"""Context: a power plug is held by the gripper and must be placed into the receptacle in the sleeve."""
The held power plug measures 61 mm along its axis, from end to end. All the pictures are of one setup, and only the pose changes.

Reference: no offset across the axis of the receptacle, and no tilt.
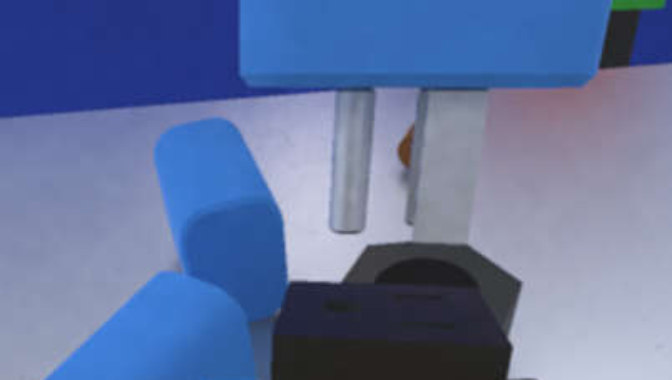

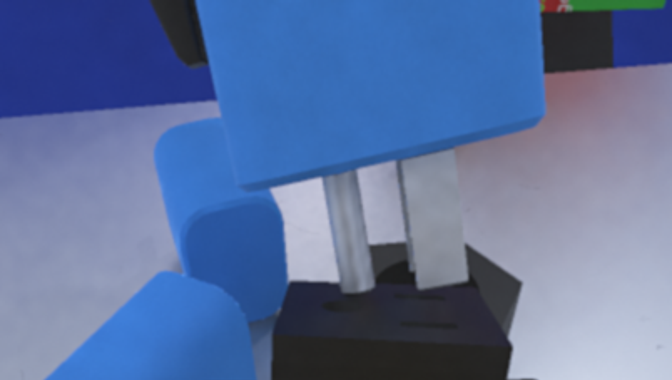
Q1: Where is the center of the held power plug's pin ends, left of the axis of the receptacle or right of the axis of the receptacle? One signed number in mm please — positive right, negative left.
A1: 1.7
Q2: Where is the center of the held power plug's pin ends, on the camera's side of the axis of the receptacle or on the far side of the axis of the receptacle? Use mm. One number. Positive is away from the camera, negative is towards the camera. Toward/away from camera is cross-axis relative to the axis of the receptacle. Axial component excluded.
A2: 5.8
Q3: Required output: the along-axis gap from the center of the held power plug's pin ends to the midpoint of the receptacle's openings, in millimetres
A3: 2.0 mm

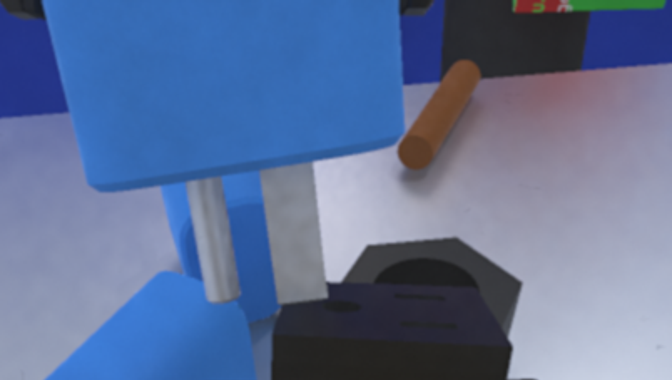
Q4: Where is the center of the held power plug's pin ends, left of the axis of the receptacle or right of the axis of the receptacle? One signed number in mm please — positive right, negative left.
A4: -16.2
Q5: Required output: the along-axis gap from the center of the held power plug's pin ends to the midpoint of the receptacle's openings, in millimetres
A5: 1.4 mm

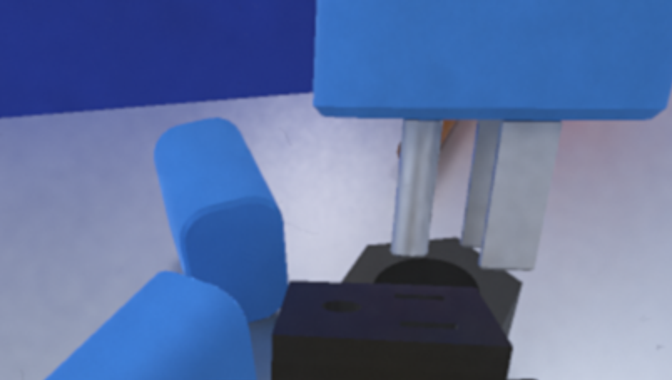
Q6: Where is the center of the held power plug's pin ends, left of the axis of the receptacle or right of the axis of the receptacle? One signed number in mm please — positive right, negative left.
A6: 8.1
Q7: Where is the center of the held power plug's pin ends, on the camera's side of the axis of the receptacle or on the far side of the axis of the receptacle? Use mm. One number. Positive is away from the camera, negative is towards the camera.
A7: 2.5
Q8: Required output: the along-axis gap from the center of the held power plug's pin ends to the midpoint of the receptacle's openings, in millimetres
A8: 7.0 mm

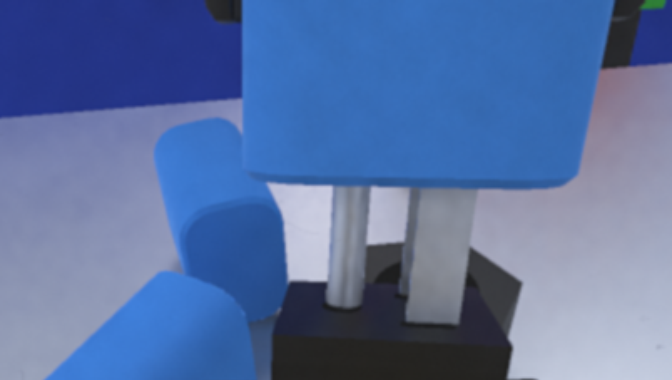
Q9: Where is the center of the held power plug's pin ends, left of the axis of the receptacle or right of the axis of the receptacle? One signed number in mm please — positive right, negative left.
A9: 0.3
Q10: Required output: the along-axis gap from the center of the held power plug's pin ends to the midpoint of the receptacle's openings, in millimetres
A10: 0.2 mm

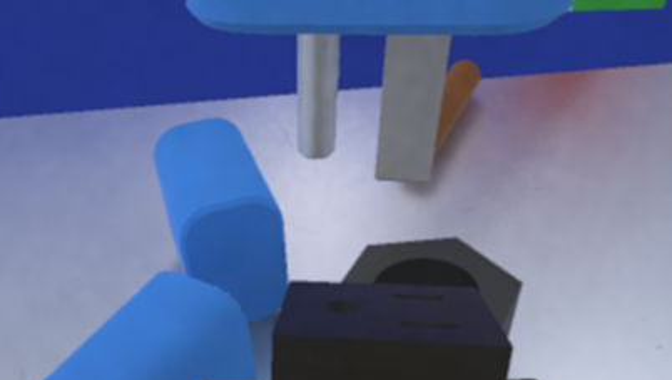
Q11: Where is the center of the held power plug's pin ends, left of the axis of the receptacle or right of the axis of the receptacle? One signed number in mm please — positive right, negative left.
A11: -4.6
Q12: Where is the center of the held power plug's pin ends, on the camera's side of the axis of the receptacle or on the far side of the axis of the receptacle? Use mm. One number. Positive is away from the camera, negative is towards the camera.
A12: 1.1
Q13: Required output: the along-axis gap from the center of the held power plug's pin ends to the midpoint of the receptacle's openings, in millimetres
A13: 19.3 mm

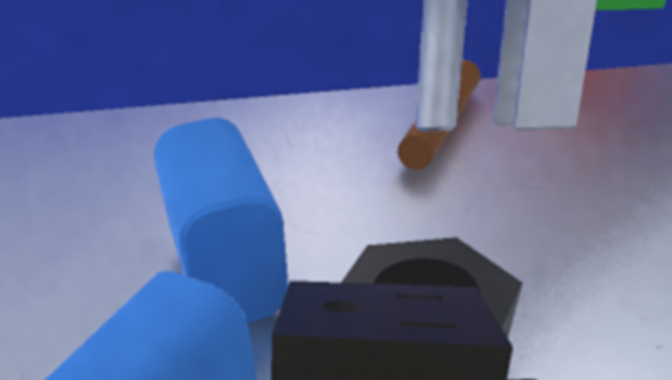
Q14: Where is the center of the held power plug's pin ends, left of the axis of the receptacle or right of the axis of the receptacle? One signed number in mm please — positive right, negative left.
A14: 9.7
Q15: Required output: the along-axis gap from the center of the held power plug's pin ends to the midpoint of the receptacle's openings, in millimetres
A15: 22.5 mm

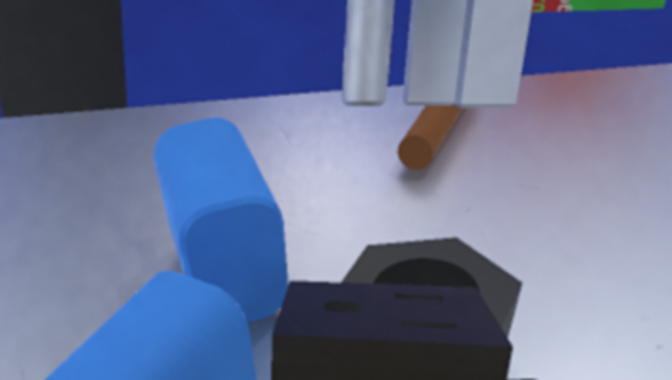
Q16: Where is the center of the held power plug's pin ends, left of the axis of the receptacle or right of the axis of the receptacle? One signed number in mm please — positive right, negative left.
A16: 0.9
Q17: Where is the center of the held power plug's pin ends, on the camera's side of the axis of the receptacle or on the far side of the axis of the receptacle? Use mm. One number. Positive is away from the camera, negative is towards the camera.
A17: -5.3
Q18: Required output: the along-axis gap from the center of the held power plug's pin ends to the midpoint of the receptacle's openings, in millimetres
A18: 25.0 mm
